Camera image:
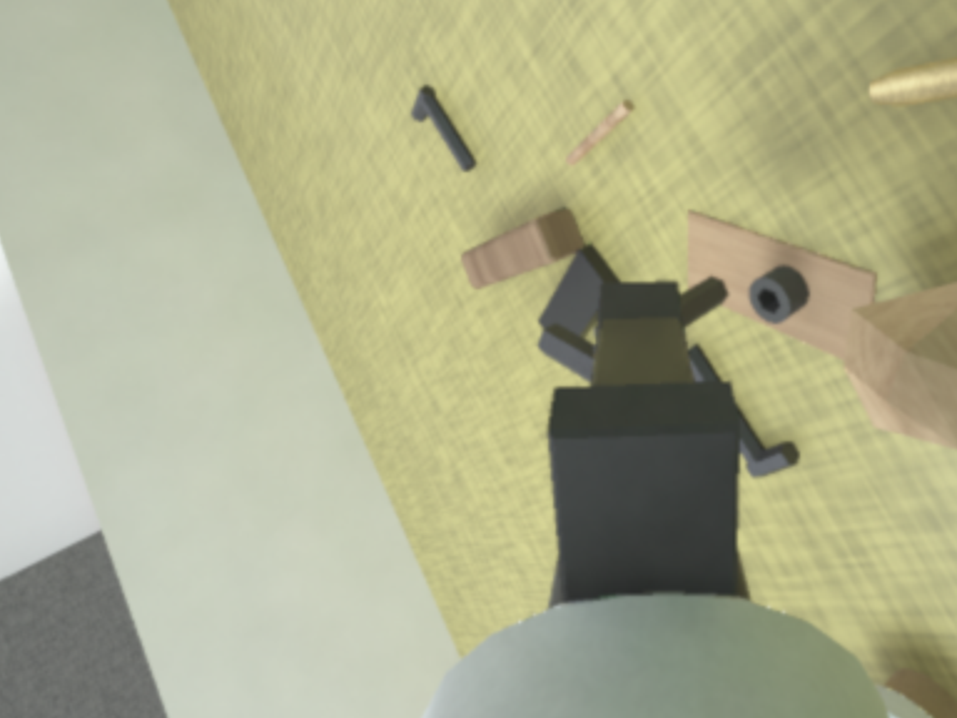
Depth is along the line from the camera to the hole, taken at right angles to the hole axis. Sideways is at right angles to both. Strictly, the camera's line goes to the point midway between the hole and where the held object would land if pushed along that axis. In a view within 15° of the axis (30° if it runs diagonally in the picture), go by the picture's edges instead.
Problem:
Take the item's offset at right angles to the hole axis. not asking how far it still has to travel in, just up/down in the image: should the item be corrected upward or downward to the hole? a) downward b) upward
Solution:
a
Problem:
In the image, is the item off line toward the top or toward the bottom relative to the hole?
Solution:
Toward the top
